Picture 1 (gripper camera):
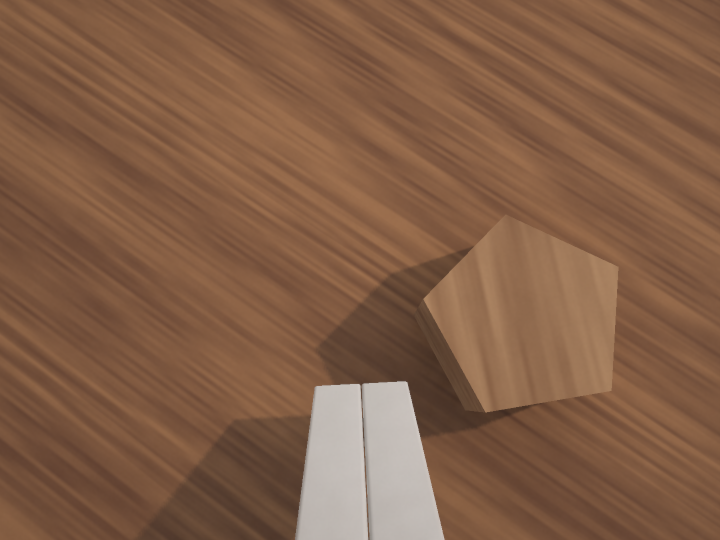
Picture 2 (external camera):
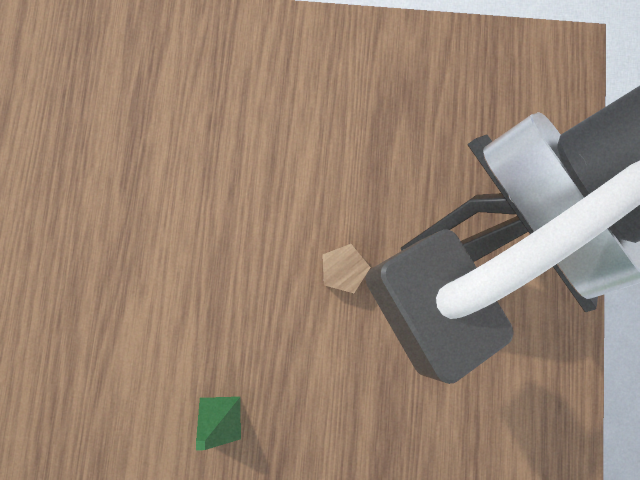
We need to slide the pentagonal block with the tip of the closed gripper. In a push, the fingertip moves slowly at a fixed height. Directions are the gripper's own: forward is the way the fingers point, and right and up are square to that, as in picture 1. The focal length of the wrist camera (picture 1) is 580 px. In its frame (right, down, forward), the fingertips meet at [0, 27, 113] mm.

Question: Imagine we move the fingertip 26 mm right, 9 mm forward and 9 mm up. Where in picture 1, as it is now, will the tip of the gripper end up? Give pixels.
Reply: [488, 333]

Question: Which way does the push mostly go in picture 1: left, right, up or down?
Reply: right

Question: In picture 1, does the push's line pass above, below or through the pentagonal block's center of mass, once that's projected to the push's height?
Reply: Through it

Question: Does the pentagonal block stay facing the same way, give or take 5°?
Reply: Yes.
